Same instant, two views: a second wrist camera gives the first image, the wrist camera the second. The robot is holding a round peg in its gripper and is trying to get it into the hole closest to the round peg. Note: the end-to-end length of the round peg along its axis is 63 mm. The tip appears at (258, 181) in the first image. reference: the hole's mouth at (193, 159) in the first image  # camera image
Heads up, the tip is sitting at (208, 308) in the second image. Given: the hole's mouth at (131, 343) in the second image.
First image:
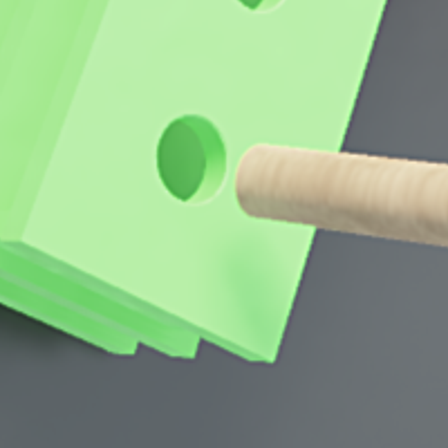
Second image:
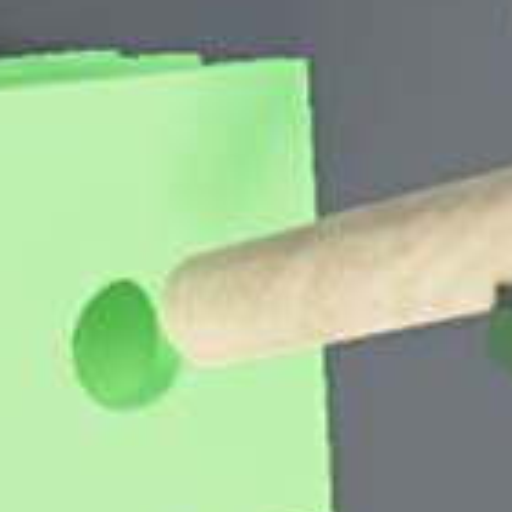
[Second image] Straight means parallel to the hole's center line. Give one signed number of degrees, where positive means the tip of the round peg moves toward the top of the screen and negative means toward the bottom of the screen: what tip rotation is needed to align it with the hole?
13
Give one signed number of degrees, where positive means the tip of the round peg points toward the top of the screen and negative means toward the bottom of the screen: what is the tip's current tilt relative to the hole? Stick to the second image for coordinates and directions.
-13
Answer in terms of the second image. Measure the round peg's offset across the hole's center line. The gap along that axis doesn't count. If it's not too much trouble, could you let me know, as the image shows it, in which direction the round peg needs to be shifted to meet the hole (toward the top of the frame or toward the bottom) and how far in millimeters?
Toward the bottom of the frame, 3.3 mm
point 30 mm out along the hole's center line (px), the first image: (400, 142)
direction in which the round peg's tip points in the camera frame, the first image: [-0.85, -0.12, 0.52]
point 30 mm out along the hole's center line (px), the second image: (400, 401)
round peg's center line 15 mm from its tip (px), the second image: (346, 275)
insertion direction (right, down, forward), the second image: [-0.60, -0.06, 0.79]
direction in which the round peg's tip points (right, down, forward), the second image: [-0.62, 0.17, 0.77]
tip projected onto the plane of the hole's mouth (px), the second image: (147, 296)
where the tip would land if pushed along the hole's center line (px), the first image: (210, 184)
